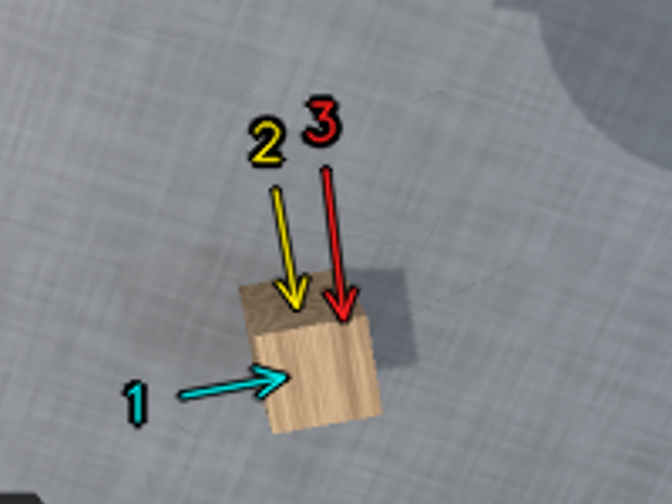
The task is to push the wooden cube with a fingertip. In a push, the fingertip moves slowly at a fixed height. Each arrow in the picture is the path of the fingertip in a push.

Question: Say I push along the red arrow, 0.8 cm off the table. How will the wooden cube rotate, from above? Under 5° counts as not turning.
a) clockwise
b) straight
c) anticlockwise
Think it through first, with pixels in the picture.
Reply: The push goes from [325, 169] to [343, 318].
In the picture, it goes mostly down.
The center of mass is at [307, 348]. Projected to the push's height, it's at [303, 338].
The push's line passes right of the center of mass.
Pushing down, right of the center of mass, turns it clockwise.
Answer: a
